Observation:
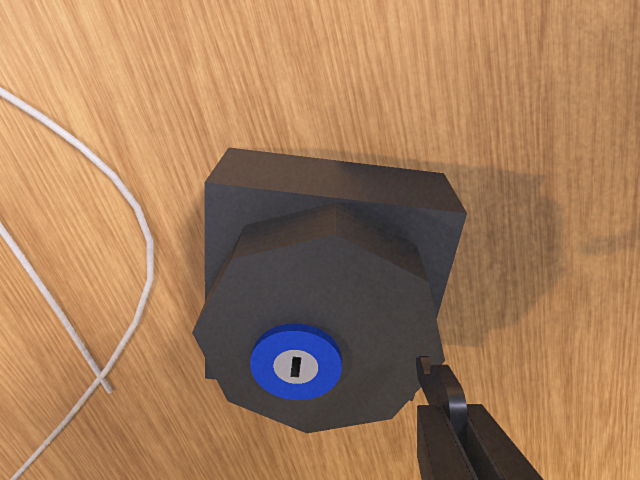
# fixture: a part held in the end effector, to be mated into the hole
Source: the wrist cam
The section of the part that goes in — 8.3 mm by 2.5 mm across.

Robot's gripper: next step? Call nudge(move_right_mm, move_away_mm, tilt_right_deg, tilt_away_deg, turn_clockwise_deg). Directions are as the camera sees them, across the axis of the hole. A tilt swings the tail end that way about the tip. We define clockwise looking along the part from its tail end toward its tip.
nudge(-37.5, 10.1, -2, 19, 9)

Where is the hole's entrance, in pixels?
(295,367)

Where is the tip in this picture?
(420,361)

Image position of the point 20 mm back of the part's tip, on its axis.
(436,394)

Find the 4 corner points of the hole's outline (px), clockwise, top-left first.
(292,356), (301,357), (299,377), (290,376)

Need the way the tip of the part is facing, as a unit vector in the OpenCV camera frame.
[0.01, -0.15, 0.99]

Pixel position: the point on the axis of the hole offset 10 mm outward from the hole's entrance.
(293,390)

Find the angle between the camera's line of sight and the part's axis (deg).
25°

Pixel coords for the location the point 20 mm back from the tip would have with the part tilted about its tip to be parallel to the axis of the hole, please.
(432,417)

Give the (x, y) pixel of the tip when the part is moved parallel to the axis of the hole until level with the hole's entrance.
(415,338)

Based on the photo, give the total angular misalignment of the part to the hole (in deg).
19°
